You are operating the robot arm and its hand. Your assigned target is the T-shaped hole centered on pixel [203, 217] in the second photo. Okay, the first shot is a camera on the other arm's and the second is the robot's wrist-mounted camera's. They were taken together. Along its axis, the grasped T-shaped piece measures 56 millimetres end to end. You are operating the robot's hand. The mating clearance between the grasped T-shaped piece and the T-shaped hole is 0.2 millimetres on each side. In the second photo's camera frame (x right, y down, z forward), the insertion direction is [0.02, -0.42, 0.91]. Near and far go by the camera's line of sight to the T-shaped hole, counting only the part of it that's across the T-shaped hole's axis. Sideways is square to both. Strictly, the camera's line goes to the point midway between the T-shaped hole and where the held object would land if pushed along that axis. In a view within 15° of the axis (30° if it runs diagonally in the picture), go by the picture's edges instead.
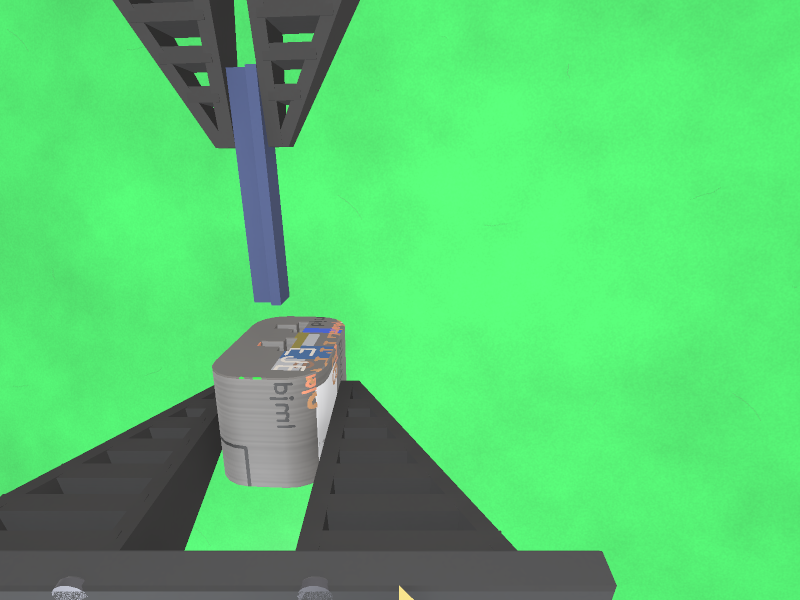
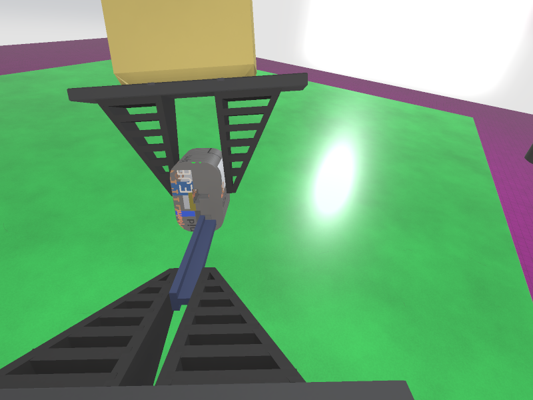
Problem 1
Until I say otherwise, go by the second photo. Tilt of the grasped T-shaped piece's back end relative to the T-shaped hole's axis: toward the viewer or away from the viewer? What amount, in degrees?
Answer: toward, 1 degree

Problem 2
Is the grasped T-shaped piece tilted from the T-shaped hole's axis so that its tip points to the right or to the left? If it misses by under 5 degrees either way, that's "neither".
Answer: neither

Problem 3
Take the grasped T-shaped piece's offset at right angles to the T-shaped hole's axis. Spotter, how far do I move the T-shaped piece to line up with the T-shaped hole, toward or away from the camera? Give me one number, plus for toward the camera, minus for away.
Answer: -3.2 mm

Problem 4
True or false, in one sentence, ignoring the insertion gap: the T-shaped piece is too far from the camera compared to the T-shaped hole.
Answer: False, it is not too far from the camera.

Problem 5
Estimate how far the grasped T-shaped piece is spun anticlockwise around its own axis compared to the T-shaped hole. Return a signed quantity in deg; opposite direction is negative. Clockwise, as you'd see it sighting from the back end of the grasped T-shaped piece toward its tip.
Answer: 0

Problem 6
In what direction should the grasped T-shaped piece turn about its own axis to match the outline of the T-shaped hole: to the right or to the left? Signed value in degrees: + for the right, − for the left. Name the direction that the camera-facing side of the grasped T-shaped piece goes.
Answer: 0
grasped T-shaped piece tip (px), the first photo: [270, 301]
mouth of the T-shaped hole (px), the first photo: [290, 326]
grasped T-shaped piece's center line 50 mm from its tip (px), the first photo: [248, 96]
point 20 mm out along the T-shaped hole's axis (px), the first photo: [285, 254]
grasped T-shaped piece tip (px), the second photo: [208, 222]
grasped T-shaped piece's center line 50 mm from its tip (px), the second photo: [186, 289]
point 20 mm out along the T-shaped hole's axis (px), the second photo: [194, 237]
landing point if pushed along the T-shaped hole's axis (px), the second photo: [211, 215]
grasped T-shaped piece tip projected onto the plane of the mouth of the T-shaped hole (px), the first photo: [273, 328]
